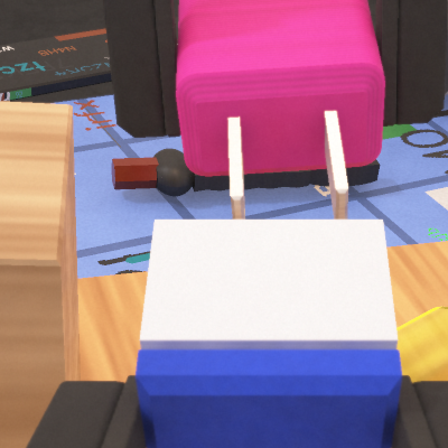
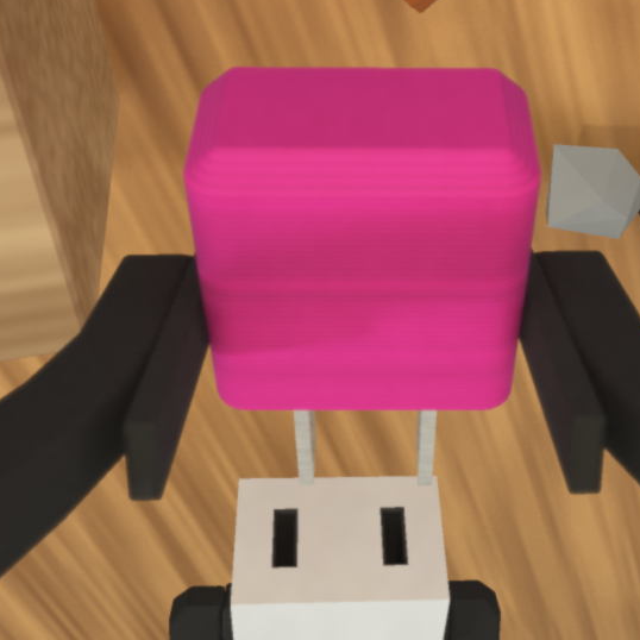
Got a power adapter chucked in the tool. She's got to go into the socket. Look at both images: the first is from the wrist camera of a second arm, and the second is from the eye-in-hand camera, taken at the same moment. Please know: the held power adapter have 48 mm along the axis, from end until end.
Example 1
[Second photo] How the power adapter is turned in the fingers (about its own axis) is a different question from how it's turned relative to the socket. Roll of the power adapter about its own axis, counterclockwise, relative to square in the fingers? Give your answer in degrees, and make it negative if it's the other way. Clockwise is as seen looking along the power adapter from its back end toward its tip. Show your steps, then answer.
Across its tip, its midline runs from [301, 462] to [430, 462]
Square in the fingers, that would run from [301, 463] to [430, 461]
So it's rolled about 1° clockwise
Answer: -1
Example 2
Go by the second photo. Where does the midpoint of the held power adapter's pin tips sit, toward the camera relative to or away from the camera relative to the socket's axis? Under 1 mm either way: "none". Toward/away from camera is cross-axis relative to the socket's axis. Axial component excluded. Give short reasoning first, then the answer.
The second photo: tip at [366, 462], socket at [339, 536]
The first photo: tip at [290, 214], socket at [268, 277]
Let g be the gap along the axis, d the offset away from the second photo's camera, and s the offset to the right in the second photo
s ≈ 2.6 mm
In the second photo it looks 7.8 mm out along the axis: 0.53 g + 0.85 d - 0.02 s = 7.8
In the first photo it looks 7.6 mm out along the axis: 0.66 g - 0.75 d + 0.05 s = 7.6
Solving: g = 12.8 mm, d = 1.3 mm
Answer: Away
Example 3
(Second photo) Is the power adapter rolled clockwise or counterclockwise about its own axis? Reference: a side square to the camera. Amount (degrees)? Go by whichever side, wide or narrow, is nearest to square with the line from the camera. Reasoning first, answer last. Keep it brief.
Across its tip, its midline runs from [301, 462] to [430, 462]
Square to the camera, that would run from [301, 463] to [430, 461]
So it's rolled about 1° clockwise
Answer: Clockwise, 1°
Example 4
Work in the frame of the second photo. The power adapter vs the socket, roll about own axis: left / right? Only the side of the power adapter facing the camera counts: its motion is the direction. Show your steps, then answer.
Across its tip, its midline runs from [301, 462] to [430, 462]
Matched to the socket, that would run from [301, 465] to [430, 460]
So it's rolled about 3° left
Answer: Left
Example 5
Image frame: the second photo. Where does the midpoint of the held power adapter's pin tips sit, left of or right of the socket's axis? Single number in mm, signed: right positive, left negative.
2.6
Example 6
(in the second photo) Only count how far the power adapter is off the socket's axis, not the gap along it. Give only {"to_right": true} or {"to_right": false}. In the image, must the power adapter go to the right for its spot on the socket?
{"to_right": false}
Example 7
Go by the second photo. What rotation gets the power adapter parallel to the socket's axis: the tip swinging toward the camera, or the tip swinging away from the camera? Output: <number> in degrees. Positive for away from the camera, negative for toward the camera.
-1
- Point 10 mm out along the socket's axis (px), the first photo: [268, 222]
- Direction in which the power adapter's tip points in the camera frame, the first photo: [0.04, 0.76, -0.65]
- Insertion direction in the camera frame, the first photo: [0.00, 0.75, -0.66]
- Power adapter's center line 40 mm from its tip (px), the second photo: [363, 184]
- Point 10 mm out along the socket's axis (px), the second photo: [341, 486]
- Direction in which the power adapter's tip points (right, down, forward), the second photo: [-0.01, 0.75, 0.66]
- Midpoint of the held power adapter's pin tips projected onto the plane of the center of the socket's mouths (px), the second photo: [361, 528]
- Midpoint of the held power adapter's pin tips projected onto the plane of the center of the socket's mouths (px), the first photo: [291, 284]
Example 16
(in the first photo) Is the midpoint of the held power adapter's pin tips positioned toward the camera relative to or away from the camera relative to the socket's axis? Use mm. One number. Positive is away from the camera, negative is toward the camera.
1.1
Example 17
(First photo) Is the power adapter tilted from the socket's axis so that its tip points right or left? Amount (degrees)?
Right, 2°
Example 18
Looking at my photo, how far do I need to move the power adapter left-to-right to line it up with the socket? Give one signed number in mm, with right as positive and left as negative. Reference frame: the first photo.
-2.6 mm
